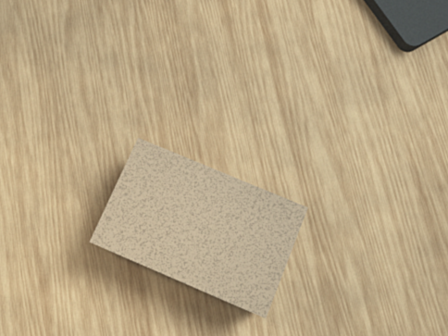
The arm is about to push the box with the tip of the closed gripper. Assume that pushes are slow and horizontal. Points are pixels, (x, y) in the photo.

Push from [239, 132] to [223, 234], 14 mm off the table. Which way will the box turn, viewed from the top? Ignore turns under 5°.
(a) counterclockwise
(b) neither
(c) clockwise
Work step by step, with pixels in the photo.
In the photo, it goes mostly down.
The center of mass is at [198, 227].
The push's line passes right of the center of mass.
Pushing down, right of the center of mass, turns it clockwise.
Answer: c
